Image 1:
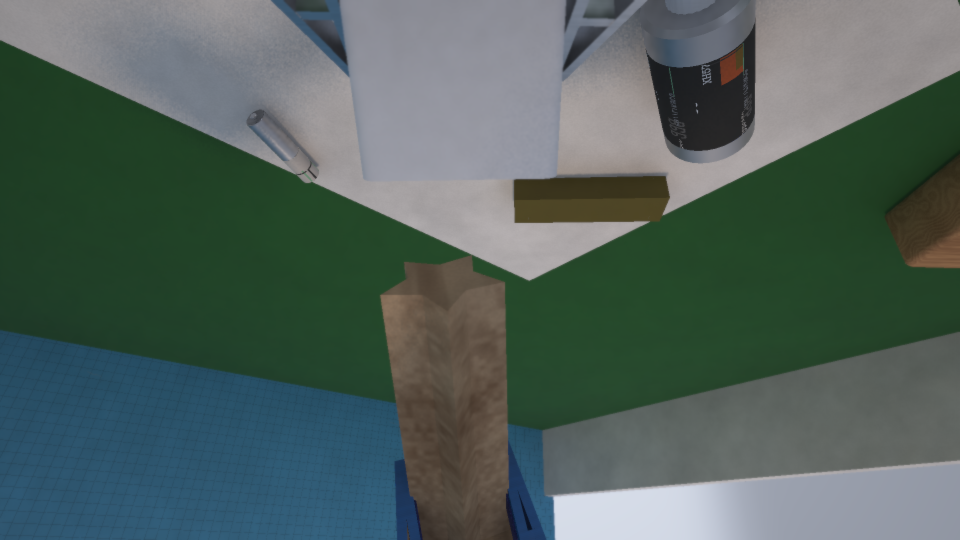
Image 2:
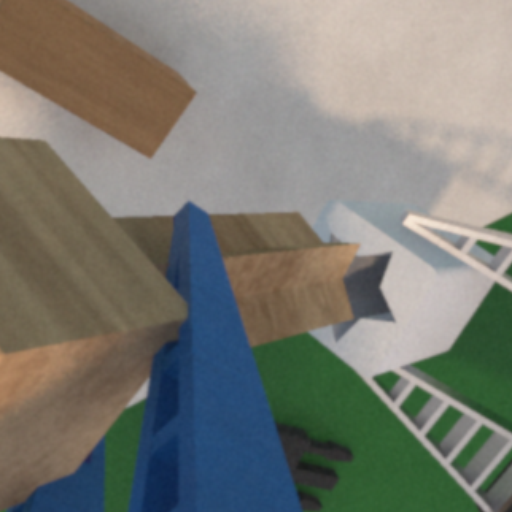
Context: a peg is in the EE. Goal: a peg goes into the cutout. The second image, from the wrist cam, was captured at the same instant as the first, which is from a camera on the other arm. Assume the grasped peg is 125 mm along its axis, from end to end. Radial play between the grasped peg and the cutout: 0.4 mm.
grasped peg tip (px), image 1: (441, 279)
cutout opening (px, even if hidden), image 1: (463, 154)
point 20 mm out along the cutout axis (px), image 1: (466, 240)
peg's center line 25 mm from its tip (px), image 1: (448, 364)
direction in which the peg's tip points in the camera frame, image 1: [-0.04, -0.90, -0.44]
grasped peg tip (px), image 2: (310, 273)
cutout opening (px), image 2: (349, 287)
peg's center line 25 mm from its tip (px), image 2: (257, 281)
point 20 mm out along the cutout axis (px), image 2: (315, 291)
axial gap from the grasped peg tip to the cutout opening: 29.8 mm
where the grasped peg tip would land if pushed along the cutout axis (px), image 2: (362, 268)
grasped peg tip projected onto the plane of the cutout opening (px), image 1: (433, 155)
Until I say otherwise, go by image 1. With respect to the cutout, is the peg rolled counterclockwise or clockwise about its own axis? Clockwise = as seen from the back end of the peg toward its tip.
clockwise
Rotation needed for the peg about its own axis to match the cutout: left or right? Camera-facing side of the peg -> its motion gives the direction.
left
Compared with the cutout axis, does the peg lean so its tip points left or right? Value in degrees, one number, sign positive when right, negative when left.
-1
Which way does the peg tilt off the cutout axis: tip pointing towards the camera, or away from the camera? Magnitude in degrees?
1 deg away
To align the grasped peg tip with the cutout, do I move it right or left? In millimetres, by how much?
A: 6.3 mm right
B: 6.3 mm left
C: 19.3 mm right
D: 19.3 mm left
A
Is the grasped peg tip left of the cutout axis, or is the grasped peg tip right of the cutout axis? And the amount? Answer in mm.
6.3 mm left
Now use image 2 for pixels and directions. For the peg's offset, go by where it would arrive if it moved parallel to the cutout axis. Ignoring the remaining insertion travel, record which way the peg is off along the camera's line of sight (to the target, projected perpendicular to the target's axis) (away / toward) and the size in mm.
Toward, 4.4 mm
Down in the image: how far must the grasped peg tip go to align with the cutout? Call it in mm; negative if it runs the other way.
4.6
